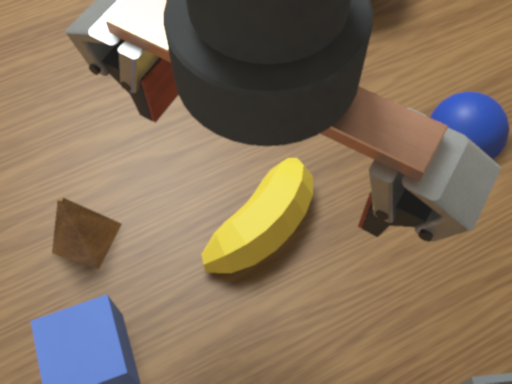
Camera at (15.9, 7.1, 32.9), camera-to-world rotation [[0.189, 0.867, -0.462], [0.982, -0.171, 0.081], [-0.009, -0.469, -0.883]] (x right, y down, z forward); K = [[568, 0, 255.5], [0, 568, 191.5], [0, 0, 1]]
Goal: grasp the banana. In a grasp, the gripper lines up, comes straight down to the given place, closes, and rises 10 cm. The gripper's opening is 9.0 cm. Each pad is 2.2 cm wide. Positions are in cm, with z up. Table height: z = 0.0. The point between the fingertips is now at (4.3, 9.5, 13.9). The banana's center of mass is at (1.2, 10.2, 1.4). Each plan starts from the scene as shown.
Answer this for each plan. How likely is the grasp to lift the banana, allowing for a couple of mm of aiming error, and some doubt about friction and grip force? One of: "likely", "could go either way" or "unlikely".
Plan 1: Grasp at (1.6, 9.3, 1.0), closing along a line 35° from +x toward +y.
likely
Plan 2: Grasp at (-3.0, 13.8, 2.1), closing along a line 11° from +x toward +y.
unlikely
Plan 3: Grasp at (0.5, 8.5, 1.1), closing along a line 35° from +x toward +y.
likely
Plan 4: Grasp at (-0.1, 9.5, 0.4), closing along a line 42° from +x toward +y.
likely
